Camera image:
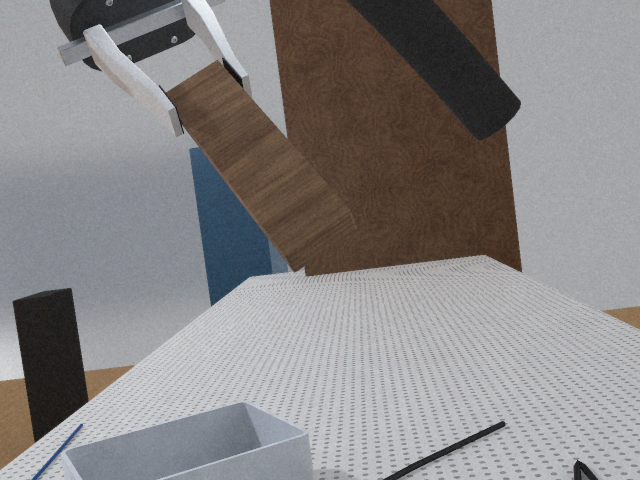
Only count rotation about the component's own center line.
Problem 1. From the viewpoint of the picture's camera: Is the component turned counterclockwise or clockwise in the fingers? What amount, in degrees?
Counterclockwise, 11 deg
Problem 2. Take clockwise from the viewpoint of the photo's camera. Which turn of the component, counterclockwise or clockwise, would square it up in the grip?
Clockwise
